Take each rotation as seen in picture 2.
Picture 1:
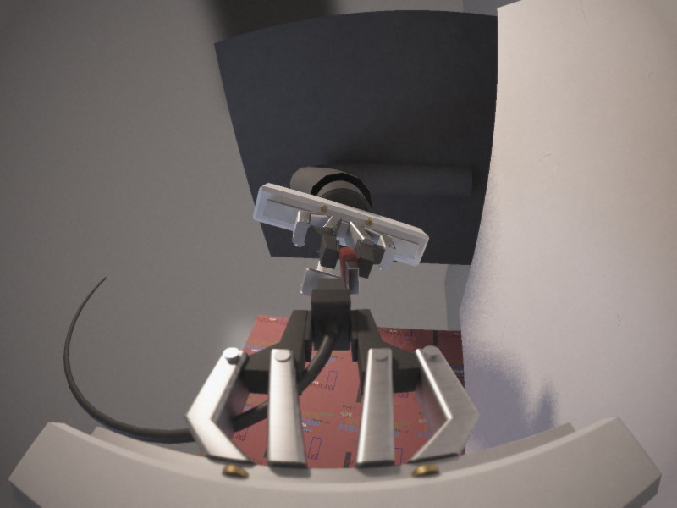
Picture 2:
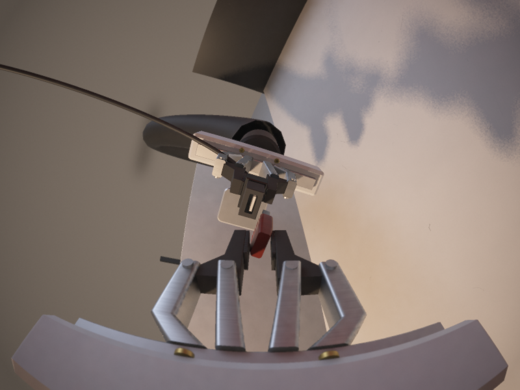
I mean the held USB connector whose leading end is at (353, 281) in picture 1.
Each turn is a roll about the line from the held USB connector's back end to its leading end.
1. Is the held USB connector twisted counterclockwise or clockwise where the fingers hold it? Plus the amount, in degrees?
Clockwise, 20°
